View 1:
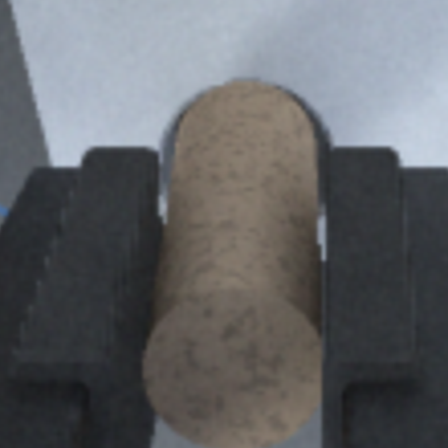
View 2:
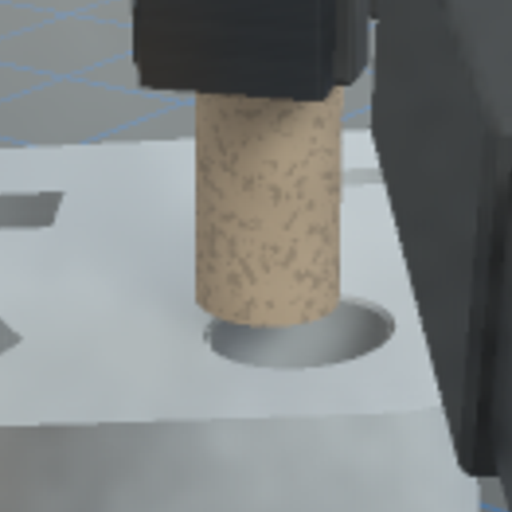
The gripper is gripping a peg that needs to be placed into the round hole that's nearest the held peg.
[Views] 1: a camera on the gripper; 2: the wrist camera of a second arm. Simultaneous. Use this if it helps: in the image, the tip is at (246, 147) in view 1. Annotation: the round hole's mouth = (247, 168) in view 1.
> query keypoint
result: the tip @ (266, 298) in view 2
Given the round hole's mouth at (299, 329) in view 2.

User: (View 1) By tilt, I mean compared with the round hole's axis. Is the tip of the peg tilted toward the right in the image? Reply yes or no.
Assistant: no
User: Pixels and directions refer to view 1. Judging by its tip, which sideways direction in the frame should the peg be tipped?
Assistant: Right
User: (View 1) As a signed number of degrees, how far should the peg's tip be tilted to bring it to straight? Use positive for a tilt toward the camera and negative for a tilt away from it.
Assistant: -4°
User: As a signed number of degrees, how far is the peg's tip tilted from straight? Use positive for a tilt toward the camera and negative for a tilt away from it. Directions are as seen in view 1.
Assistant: +4°
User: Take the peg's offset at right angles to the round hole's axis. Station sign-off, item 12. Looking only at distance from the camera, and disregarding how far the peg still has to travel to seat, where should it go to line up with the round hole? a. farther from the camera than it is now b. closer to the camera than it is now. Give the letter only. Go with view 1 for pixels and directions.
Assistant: a
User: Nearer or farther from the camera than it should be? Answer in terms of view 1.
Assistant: nearer
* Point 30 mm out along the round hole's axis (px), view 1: (228, 296)
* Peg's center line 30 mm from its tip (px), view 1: (238, 309)
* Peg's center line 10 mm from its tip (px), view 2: (268, 173)
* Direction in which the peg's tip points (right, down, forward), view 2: [0.01, 0.96, 0.28]
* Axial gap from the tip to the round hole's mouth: 2 mm
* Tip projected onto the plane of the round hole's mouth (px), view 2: (269, 327)
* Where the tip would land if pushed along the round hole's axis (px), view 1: (247, 139)
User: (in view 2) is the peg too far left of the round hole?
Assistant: yes
